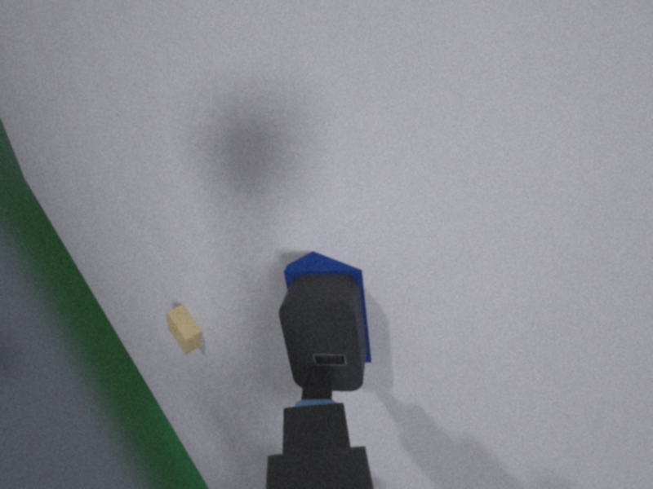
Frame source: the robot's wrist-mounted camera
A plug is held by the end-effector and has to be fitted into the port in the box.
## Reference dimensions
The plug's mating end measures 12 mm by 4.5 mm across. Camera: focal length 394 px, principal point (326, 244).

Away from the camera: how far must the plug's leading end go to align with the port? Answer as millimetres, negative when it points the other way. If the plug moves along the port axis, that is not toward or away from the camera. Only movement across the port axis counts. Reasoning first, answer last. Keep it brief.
Leading end at (318, 381), port at (329, 359)
Gap along the axis ≈ 3.8 mm
Pushed straight in, it lands at (319, 375)
Its miss has a component of 17.2 px away from the camera
Scale that way ≈ 1.74 px/mm
Offset = 17.2 / 1.74 = 9.9 mm
=> -9.9

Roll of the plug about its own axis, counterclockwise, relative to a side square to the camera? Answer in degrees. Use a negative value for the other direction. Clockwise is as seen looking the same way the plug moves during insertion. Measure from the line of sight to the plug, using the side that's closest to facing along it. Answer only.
6

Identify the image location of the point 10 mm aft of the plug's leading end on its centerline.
(316, 401)

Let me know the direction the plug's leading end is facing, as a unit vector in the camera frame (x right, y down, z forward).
[0.02, -0.46, 0.89]
